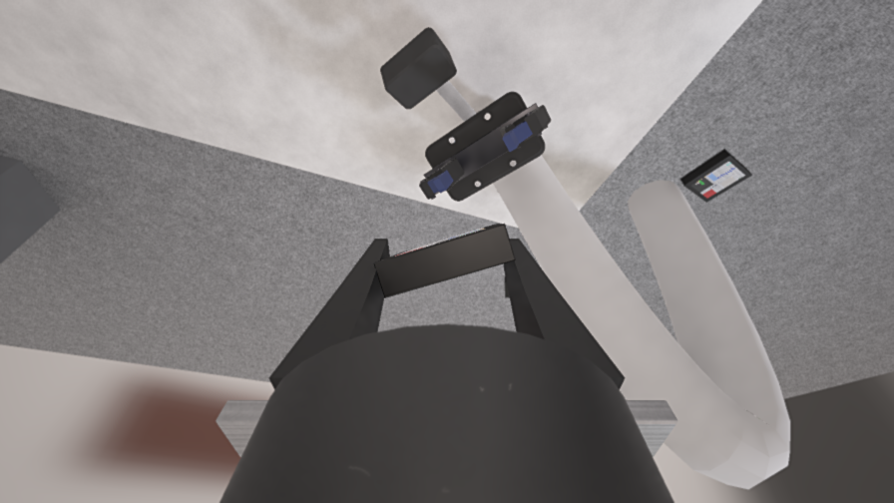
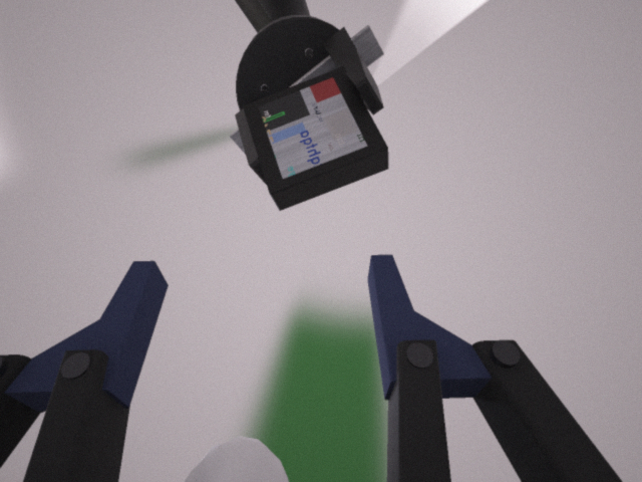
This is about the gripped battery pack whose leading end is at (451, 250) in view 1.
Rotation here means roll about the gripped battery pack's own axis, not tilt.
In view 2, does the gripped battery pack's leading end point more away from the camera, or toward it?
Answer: toward
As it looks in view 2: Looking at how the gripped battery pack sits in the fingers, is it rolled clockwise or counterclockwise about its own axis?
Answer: clockwise
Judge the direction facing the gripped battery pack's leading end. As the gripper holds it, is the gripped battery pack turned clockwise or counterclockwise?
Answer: clockwise
